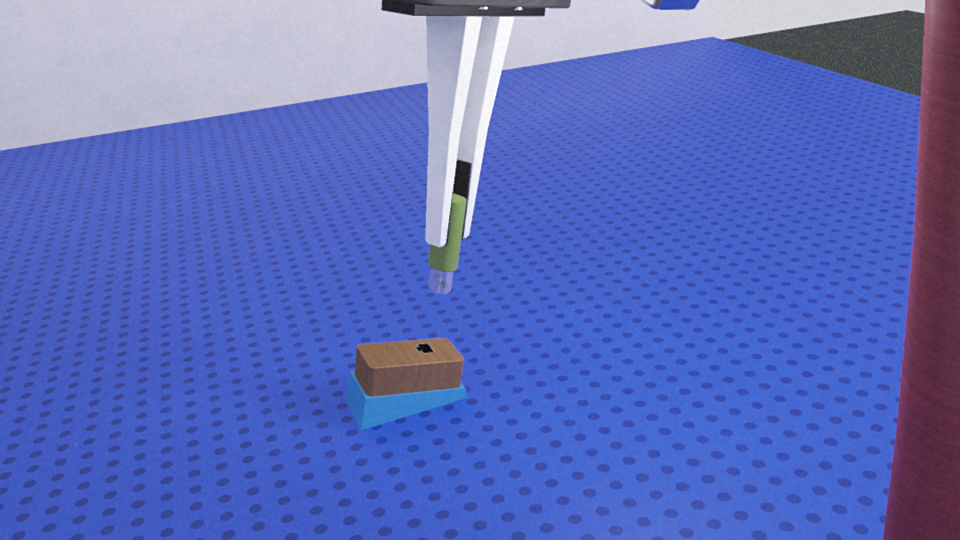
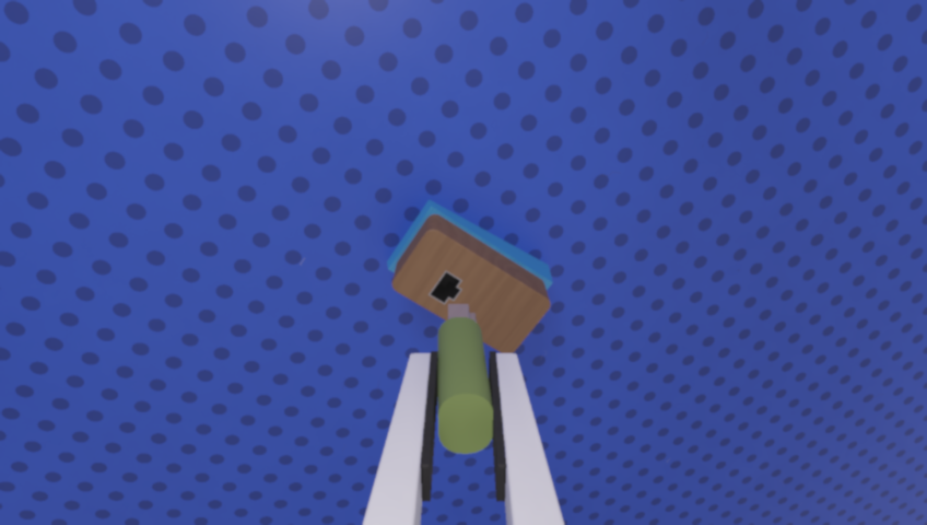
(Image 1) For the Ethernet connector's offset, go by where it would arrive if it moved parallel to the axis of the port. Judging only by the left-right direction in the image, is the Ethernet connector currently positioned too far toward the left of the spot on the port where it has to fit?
No
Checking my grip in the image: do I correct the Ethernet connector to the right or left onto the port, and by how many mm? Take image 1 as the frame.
Left, 4.3 mm
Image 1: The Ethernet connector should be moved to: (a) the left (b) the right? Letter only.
a
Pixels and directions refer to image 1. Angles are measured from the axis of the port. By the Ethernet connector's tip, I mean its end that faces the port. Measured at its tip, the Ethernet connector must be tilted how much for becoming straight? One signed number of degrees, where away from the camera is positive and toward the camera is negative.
-3°
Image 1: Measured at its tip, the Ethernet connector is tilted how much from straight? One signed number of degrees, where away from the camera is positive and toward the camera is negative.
+3°
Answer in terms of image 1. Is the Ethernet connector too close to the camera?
Yes.
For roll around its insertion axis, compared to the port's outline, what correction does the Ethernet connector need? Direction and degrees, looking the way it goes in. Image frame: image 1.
Clockwise 34°
